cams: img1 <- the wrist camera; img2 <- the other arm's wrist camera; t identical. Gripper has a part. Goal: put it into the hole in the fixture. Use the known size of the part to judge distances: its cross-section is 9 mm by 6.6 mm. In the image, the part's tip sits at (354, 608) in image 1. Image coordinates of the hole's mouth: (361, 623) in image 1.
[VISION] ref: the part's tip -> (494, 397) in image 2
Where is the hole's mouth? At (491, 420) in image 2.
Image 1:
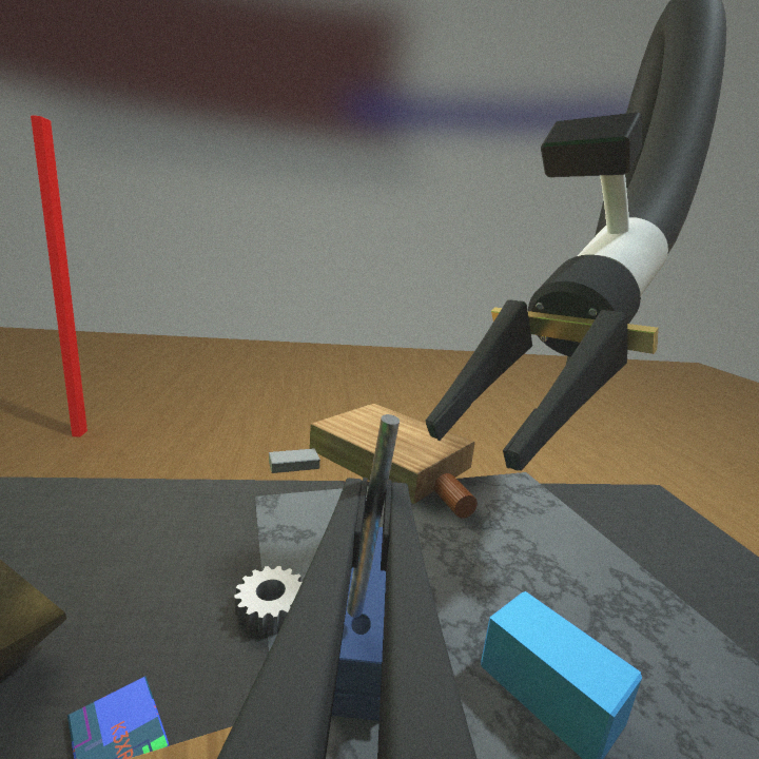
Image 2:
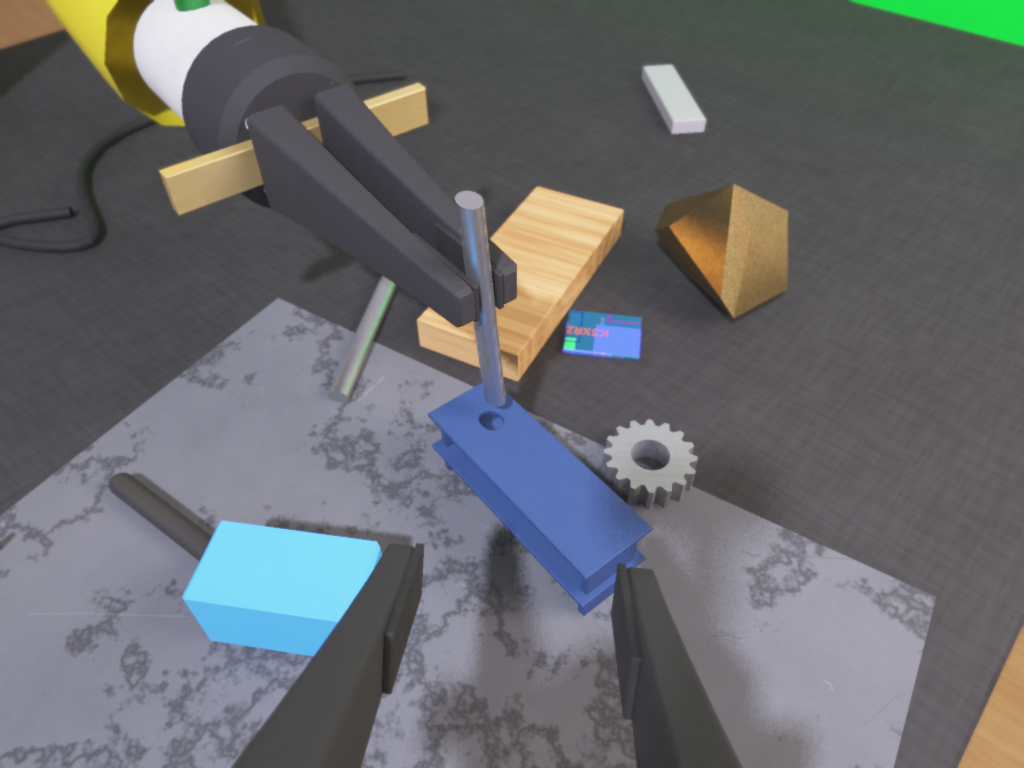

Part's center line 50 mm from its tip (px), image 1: (375, 499)
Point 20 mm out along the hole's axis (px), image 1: (364, 583)
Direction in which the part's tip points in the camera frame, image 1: [-0.16, 0.95, 0.28]
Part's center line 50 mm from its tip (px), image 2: (481, 290)
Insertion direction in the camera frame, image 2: [0.01, 0.69, 0.73]
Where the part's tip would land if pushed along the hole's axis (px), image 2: (495, 413)
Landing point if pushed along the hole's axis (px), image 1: (353, 625)
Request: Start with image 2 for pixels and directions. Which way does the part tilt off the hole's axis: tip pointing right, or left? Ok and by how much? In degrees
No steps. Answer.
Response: Right, 4°
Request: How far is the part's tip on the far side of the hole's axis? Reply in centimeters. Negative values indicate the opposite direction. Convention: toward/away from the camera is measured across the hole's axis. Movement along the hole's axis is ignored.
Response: 0.28
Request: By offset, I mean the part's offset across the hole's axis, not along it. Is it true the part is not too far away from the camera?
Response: No
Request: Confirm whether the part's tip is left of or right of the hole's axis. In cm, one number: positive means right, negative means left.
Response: 0.16
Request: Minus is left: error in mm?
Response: 1.6 mm
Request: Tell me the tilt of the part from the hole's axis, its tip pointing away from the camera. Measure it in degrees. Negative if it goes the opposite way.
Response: 3
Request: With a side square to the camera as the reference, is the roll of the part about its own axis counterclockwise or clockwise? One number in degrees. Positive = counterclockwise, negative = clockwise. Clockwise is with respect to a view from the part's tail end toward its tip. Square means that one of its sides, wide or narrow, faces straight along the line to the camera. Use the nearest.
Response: 32
